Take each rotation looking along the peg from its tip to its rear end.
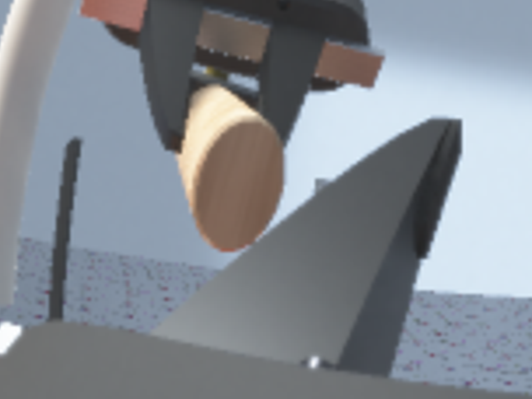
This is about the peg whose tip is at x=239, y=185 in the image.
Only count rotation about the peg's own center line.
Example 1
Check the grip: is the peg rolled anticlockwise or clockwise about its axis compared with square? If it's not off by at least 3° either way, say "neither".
Clockwise

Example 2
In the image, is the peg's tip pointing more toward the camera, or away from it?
Toward
